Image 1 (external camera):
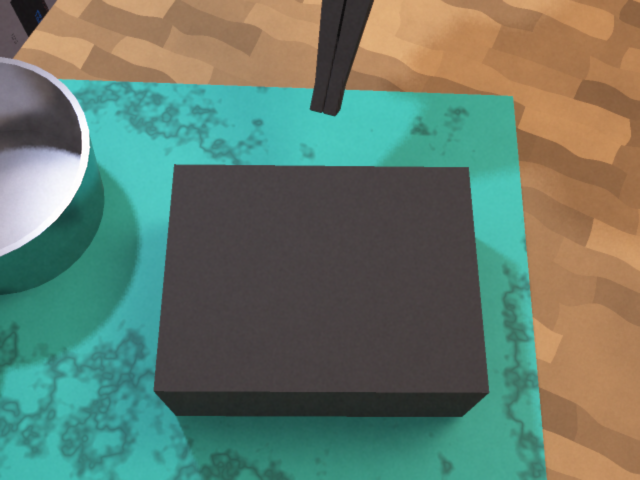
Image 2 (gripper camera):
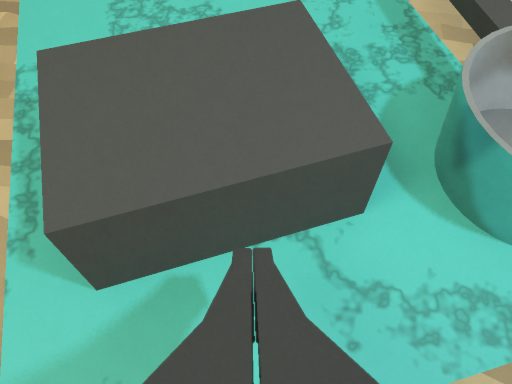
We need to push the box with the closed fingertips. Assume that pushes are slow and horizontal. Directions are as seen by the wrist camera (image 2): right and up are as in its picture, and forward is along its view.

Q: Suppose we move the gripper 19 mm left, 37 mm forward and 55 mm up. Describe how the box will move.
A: It slides along with almost no turn.
